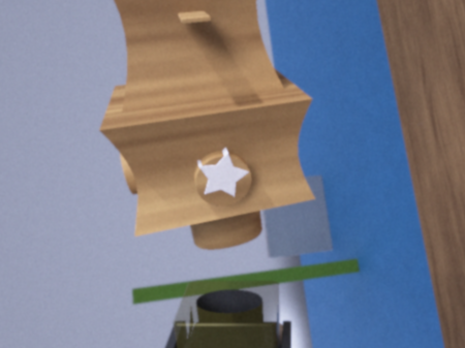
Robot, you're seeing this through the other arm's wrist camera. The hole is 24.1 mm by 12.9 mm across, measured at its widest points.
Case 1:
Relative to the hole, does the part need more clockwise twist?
Yes.
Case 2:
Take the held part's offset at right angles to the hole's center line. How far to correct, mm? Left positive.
1.8 mm
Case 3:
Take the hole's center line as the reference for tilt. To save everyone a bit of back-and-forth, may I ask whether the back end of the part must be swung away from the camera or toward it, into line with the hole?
Away
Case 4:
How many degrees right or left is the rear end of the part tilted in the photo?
4° left.
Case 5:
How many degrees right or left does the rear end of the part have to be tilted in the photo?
4° right.
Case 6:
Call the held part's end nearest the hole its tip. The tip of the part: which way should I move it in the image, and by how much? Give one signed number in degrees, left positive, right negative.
4°
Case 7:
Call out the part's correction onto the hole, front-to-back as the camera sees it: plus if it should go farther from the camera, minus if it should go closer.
+5.2 mm
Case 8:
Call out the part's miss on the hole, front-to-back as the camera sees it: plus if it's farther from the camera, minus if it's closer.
-5.2 mm
